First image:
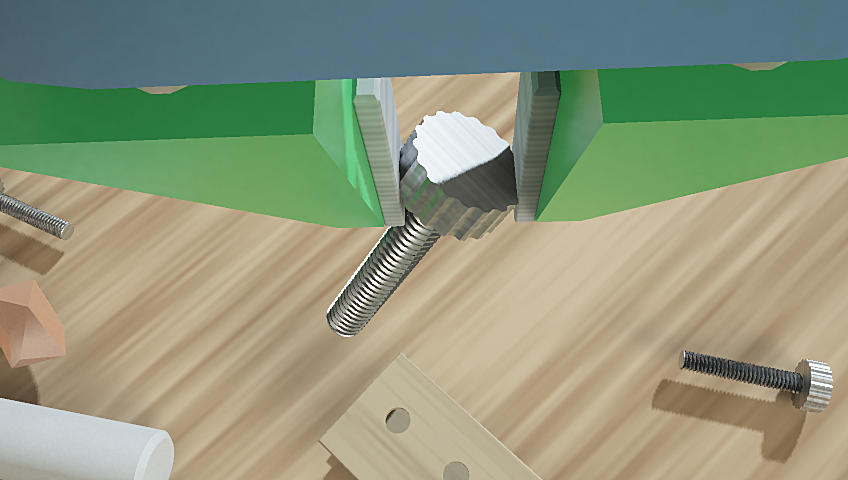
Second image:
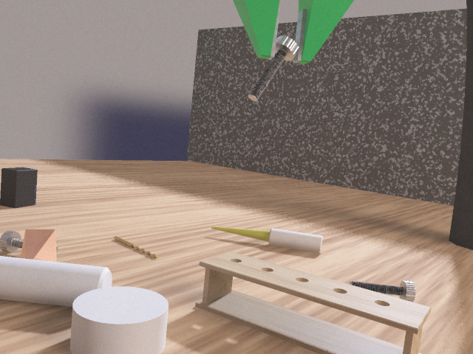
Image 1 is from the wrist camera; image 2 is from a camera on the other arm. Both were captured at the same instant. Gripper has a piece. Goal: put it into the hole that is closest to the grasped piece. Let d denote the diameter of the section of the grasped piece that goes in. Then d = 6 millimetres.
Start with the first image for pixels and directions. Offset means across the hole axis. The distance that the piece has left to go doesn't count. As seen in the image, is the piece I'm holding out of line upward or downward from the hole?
upward

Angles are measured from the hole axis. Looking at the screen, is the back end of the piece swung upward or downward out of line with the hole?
upward

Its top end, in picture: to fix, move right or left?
left
